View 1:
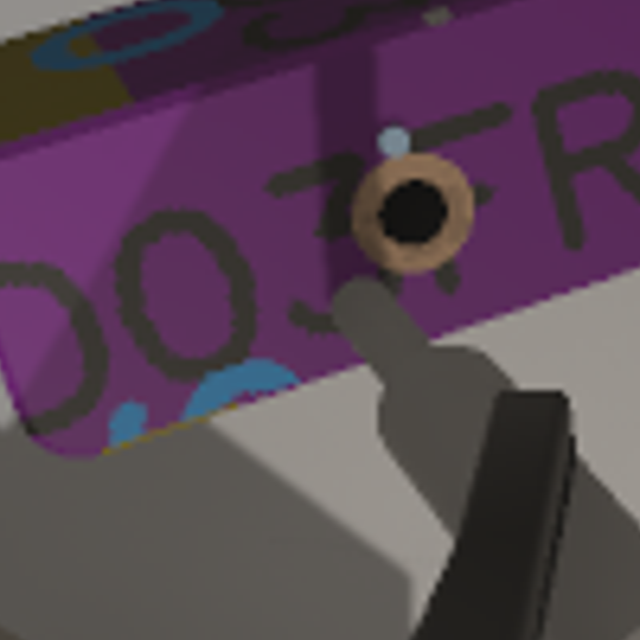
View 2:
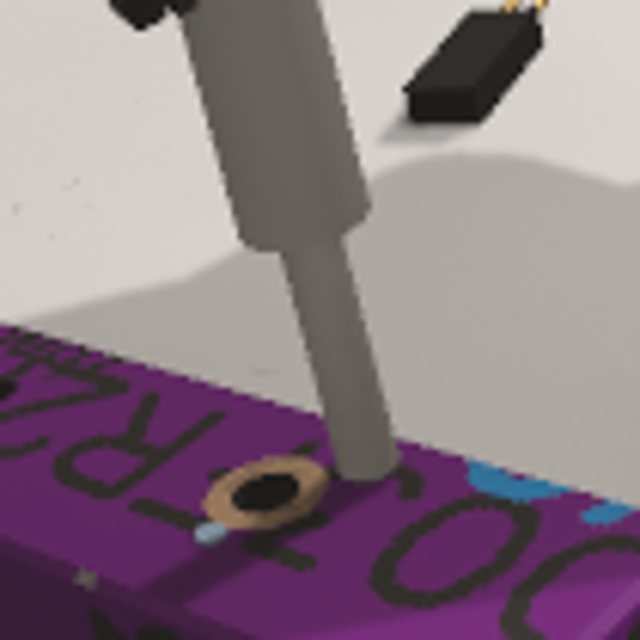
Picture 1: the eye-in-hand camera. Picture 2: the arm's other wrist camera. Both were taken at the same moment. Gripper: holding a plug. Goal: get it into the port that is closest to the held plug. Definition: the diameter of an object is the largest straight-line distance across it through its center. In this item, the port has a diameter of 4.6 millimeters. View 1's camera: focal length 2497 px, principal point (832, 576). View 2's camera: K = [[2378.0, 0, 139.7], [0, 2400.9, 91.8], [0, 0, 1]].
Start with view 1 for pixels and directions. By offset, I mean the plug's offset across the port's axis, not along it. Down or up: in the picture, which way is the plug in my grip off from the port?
down
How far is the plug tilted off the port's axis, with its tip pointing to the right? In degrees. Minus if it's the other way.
-1
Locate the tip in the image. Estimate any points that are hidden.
(358, 303)
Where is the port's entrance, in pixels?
(413, 213)
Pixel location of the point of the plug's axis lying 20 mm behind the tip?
(455, 422)
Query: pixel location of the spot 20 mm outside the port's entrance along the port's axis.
(508, 325)
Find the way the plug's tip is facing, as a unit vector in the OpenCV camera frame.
[-0.43, -0.44, 0.79]
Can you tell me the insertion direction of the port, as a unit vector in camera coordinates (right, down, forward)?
[-0.41, -0.44, 0.80]
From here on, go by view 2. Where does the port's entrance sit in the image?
(265, 493)
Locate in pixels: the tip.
(371, 471)
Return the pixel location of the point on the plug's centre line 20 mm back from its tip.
(296, 190)
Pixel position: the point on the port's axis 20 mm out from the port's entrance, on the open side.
(191, 217)
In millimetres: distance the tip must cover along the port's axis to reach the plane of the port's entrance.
0.2 mm
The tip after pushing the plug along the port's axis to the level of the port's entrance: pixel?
(371, 473)
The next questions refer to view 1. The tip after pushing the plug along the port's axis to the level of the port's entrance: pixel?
(357, 302)
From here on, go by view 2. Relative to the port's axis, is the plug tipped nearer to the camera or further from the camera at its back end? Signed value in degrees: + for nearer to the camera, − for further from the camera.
-1
